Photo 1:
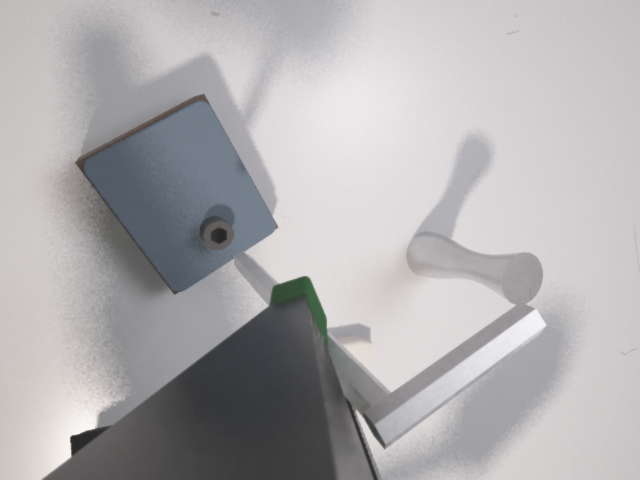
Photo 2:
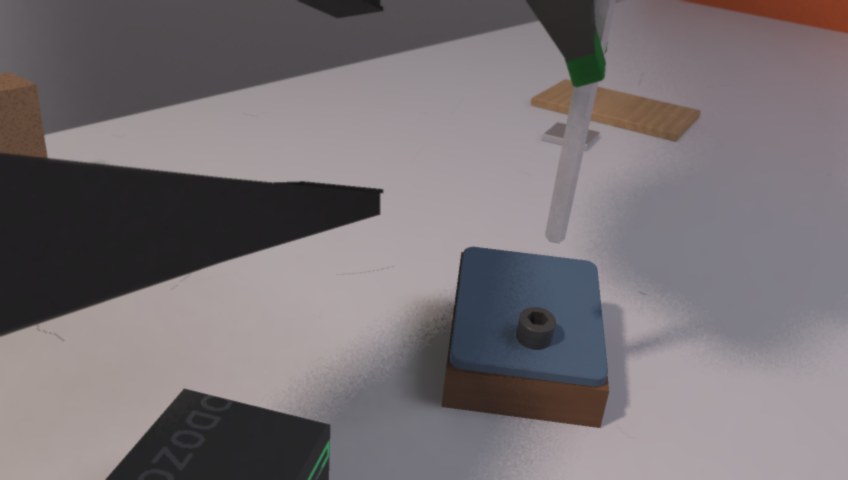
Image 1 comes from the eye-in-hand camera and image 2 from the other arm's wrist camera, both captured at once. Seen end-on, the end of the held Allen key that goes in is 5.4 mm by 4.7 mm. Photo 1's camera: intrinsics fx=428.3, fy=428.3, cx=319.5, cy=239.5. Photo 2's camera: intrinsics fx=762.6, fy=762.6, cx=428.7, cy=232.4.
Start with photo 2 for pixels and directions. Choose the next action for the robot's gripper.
Twist the held Allen key 5.9° counterclockwise, as seen from its tail end. Then push it straight in.
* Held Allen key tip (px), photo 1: (241, 260)
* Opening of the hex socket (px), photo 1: (219, 235)
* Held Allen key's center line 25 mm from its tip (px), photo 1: (269, 290)
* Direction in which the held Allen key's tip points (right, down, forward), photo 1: [-0.42, -0.24, 0.87]
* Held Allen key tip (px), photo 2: (554, 238)
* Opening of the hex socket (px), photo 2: (537, 318)
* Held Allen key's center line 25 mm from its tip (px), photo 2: (571, 156)
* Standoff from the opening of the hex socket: 29.0 mm
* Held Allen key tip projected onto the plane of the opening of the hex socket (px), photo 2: (538, 318)
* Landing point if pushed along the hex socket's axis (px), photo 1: (219, 235)
